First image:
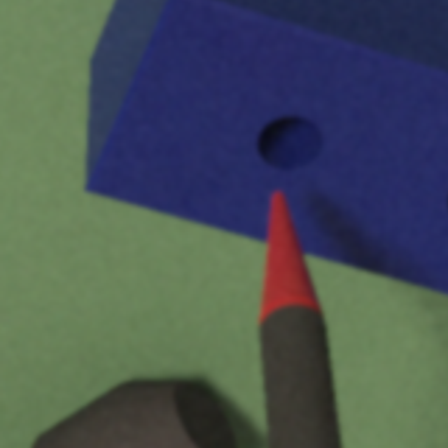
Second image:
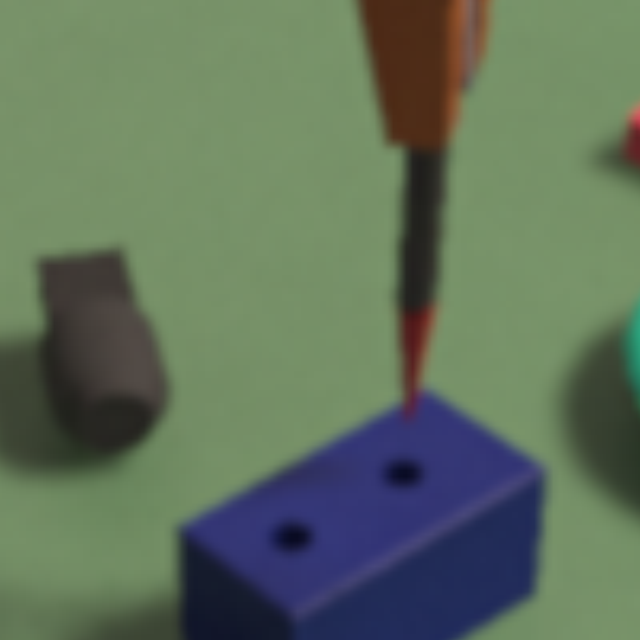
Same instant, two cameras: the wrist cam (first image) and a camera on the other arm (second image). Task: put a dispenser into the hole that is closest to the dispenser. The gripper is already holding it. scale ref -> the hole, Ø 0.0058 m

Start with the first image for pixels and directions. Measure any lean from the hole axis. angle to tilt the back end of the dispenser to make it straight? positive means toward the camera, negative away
-2°

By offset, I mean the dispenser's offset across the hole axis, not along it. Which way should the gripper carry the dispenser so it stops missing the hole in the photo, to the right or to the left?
It should carry it to the right.

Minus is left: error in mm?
-1.4 mm
